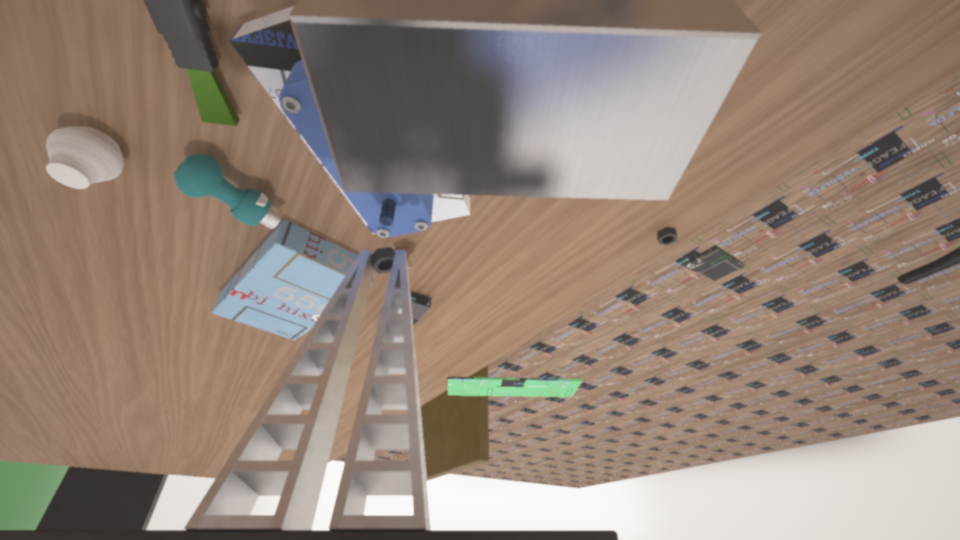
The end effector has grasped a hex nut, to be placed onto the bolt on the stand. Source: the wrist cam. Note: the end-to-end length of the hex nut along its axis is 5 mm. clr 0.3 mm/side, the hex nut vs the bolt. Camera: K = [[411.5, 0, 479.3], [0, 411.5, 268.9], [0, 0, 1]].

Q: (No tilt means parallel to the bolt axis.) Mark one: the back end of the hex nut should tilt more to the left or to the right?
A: left

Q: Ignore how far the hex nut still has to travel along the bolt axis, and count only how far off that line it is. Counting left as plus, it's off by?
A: -1.2 mm

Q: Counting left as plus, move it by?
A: 1.2 mm

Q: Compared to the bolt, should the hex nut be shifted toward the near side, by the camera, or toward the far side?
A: Toward the near side, 2.5 mm.
